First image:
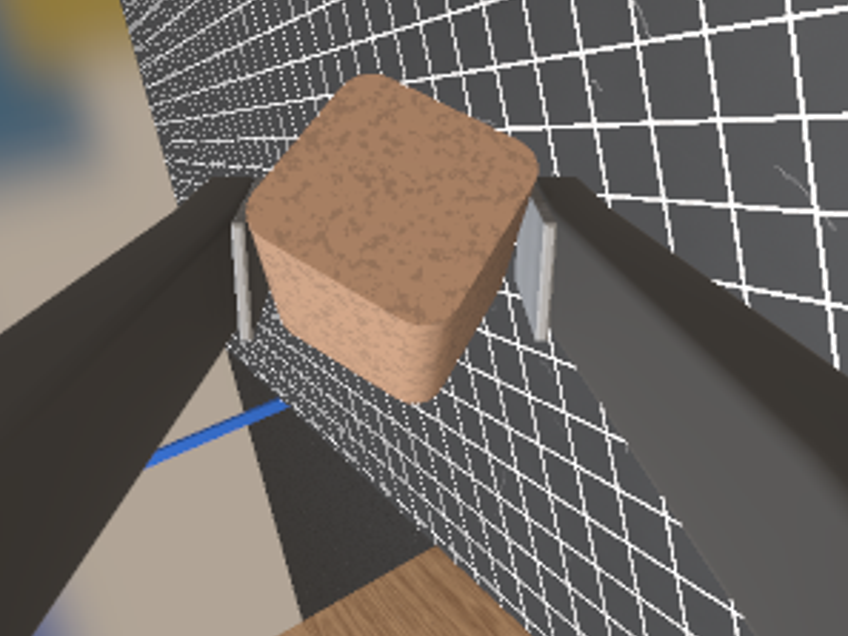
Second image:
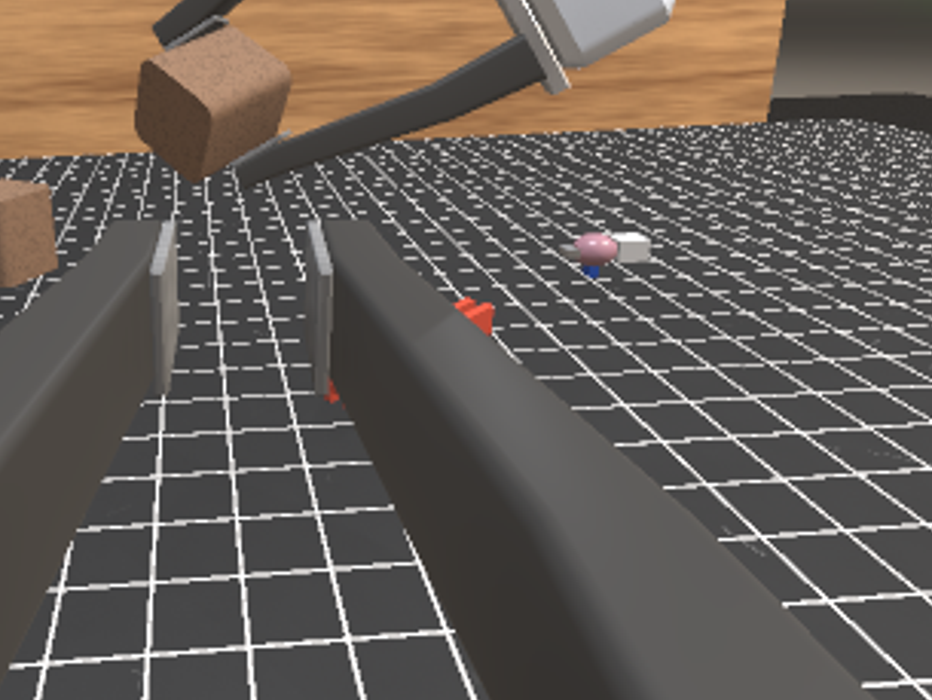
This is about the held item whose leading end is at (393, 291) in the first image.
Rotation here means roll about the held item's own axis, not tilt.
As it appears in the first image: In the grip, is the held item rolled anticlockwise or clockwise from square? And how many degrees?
32° clockwise

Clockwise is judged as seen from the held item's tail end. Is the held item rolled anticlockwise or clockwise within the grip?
clockwise

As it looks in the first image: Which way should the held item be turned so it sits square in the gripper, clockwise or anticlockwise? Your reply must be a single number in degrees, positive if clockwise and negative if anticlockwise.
-32

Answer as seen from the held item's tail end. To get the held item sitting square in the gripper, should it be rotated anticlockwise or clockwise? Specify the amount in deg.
32° anticlockwise

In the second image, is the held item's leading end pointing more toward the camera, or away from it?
toward

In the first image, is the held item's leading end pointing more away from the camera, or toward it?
away
